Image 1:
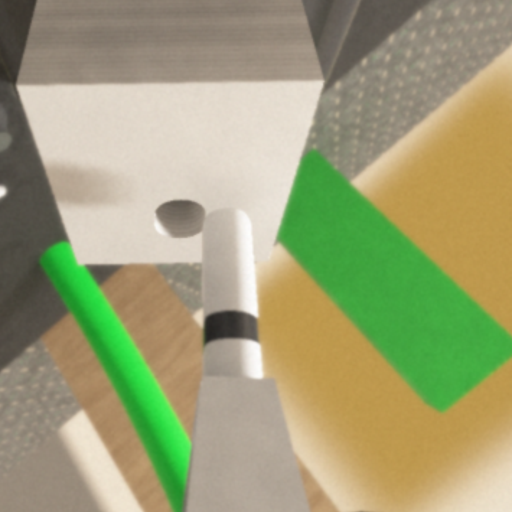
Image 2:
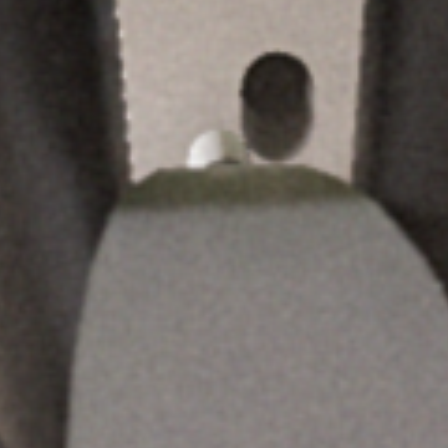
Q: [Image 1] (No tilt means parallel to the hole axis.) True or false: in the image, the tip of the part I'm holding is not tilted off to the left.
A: True
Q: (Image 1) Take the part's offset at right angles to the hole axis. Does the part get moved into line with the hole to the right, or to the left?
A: left
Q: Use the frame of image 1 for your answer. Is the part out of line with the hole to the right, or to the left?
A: right
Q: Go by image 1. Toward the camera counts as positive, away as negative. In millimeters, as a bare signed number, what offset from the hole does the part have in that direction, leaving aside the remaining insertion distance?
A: 2.6
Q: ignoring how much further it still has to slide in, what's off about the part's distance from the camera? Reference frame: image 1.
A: it's too close
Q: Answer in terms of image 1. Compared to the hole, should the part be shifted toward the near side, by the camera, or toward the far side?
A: Toward the far side, 2.6 mm.
